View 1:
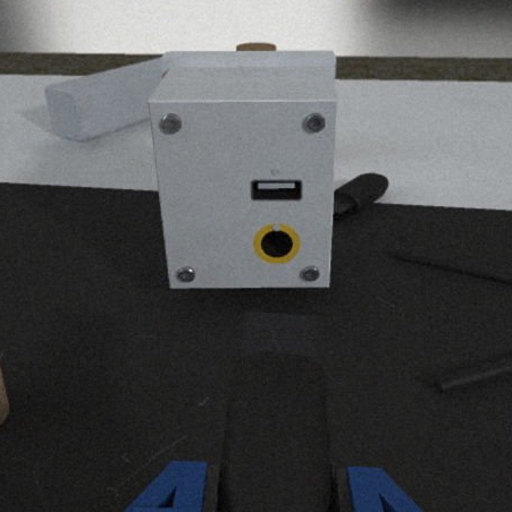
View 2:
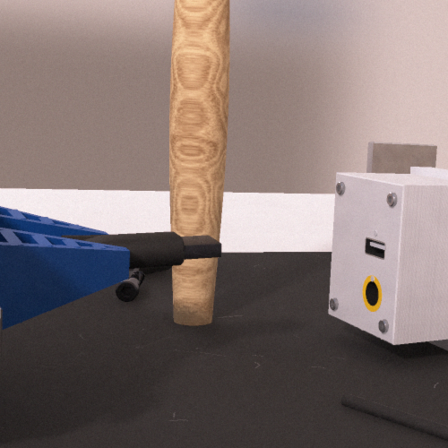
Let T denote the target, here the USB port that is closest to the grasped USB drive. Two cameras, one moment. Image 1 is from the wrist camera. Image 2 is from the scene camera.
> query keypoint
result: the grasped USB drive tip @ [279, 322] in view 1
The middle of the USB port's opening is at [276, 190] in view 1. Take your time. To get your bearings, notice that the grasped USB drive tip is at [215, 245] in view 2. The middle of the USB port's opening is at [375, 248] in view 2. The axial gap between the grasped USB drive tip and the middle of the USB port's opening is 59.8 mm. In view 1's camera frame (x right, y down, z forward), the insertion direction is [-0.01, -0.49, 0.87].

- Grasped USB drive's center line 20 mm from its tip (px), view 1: [277, 415]
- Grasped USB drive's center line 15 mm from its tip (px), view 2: [168, 248]
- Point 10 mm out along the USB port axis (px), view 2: [350, 249]
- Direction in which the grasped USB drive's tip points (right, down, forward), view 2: [0.85, -0.07, 0.52]
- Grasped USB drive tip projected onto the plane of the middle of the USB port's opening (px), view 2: [375, 241]
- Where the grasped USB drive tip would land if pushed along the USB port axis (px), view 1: [276, 181]
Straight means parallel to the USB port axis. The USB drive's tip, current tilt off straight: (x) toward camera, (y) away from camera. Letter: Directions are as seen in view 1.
x
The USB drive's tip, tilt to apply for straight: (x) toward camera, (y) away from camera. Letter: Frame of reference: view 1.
y
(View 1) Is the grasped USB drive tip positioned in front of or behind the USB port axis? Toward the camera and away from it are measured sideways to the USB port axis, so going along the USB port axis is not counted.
In front
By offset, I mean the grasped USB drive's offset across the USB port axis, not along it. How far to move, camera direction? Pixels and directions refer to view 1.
2 mm away from the camera.
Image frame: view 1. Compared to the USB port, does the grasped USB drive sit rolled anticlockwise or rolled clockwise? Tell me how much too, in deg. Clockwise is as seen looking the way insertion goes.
Clockwise, 4°
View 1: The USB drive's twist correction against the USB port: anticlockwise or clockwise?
The twist correction is anticlockwise.
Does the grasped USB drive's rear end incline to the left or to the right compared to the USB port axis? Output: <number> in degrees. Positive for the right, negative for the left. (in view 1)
-1
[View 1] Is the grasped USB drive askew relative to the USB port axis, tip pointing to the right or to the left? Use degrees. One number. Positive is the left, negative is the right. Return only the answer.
-1
